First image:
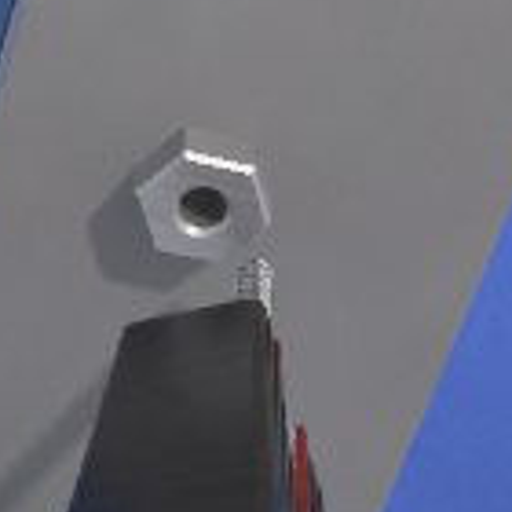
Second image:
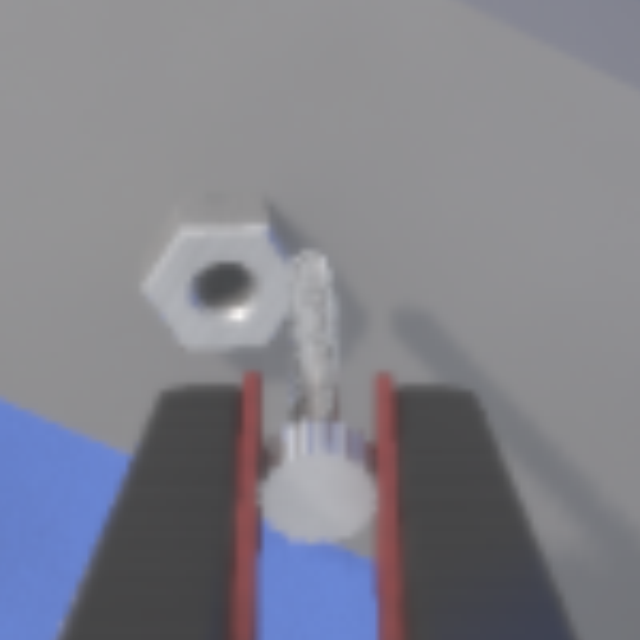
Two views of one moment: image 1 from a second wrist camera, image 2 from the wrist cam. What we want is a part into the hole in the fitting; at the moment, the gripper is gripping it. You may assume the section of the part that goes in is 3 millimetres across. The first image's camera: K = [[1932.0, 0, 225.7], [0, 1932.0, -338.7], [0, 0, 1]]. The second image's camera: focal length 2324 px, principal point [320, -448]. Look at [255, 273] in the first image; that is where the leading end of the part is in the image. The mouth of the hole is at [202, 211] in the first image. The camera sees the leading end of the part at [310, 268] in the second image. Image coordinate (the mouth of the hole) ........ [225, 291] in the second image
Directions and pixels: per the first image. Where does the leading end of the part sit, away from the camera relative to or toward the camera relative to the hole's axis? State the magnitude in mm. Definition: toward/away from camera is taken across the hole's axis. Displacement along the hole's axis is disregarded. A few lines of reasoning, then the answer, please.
The first image: tip at [255, 273], hole at [202, 211]
The second image: tip at [310, 268], hole at [225, 291]
Let g be the gap along the axis, d the offset away from the first image's camera, and s the offset to the right in the first image
s ≈ 4.2 mm
In the first image it looks 4.7 mm out along the axis: 0.62 g + 0.78 d - 0.02 s = 4.7
In the second image it looks 5.7 mm across the axis (right is positive): 0.97 d + 0.24 s = 5.7
Solving: g = 1.6 mm, d = 4.8 mm
So: 4.8 mm away
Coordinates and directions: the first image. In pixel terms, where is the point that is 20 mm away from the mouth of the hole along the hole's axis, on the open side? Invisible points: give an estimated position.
[201, 396]
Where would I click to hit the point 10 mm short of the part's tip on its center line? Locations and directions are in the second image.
[314, 378]
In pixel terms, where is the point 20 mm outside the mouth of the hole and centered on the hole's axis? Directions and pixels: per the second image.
[228, 508]
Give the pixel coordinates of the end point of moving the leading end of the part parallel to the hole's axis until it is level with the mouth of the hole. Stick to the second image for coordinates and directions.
[309, 253]
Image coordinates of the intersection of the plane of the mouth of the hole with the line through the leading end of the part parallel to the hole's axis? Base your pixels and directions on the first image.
[255, 259]
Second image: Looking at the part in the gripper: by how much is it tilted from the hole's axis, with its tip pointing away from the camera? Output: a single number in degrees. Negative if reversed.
-3
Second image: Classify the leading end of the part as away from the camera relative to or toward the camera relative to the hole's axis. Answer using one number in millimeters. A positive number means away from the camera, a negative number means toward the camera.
-2.7
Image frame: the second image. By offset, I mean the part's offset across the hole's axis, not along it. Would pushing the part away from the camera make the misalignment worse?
No
